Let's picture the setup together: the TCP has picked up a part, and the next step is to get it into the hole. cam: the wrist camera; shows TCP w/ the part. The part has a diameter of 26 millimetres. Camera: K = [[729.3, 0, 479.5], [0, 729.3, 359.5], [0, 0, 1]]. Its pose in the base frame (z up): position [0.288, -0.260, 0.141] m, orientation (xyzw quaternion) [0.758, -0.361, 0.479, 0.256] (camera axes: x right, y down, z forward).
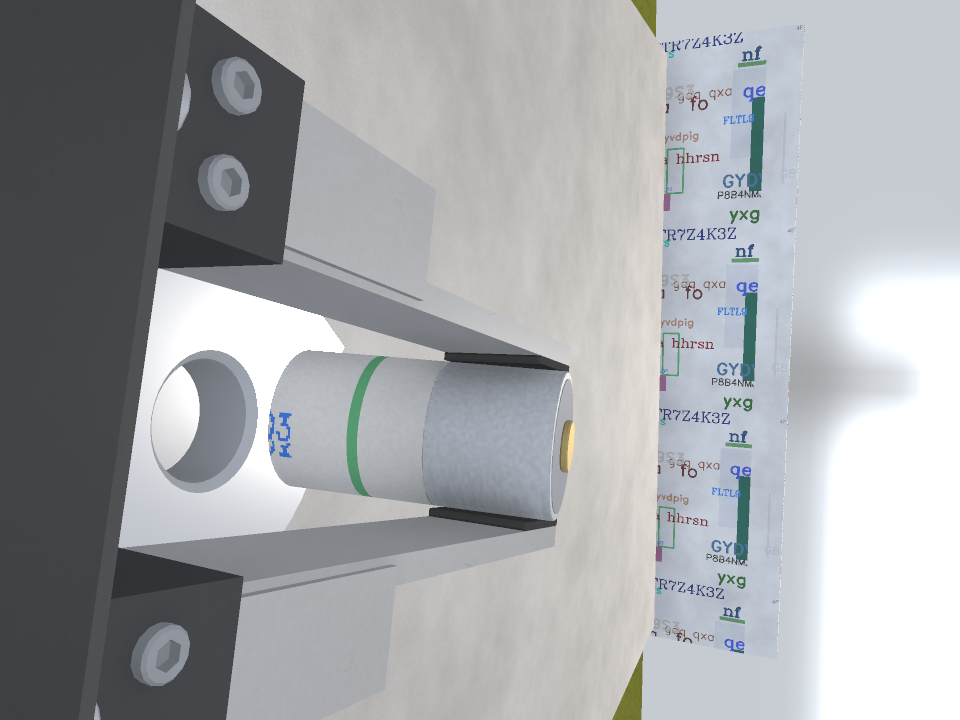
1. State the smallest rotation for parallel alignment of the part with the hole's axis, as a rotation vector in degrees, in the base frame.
[-9, -4, 0]
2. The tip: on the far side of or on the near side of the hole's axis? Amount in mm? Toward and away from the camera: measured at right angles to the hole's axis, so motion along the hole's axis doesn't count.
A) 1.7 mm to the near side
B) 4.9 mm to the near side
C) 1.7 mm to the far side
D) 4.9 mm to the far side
B
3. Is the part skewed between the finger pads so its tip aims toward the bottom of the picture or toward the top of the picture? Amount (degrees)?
Up, 1°
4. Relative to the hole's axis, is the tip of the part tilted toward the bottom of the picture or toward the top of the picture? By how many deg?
Up, 1°
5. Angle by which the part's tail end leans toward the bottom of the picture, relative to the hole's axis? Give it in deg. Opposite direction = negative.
1
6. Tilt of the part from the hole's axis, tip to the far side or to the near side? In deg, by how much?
Near side, 10°
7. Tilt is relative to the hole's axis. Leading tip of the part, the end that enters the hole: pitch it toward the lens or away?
Away
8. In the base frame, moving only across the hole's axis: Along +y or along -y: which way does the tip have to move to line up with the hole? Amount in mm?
-y, 5.4 mm
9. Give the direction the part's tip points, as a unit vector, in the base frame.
[-0.08, 0.16, -0.98]
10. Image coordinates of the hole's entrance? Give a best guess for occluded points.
(209, 421)
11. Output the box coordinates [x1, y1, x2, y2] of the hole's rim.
[158, 358, 252, 483]
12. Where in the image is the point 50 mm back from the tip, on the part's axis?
(563, 445)
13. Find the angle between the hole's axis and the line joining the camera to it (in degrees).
46°
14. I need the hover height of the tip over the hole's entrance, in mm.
27.8 mm
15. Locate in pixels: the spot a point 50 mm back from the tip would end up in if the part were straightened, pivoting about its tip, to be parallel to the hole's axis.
(552, 440)
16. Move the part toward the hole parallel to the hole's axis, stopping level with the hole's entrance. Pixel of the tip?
(193, 407)
